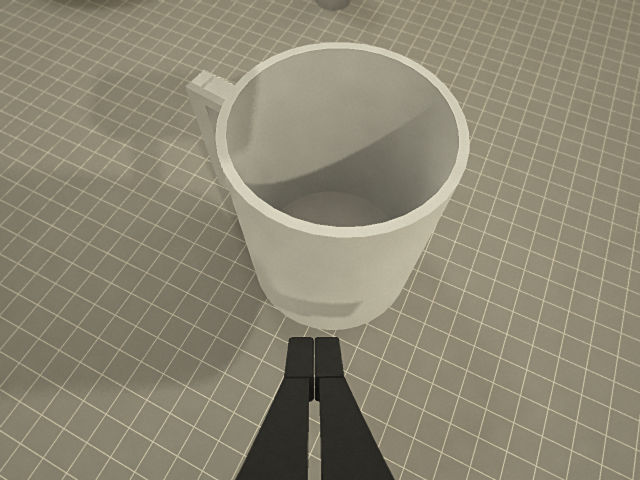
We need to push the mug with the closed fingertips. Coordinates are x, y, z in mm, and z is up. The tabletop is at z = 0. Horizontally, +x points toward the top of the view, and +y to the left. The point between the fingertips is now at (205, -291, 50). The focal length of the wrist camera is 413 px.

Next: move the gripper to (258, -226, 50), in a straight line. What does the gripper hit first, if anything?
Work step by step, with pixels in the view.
Path of the gripper's tip: (314, 348) to (168, 226)
Height above the table: 50 mm to 50 mm
Nothing is in the way.
Answer: Nothing

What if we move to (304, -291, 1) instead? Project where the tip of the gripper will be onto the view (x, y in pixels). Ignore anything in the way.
(315, 201)
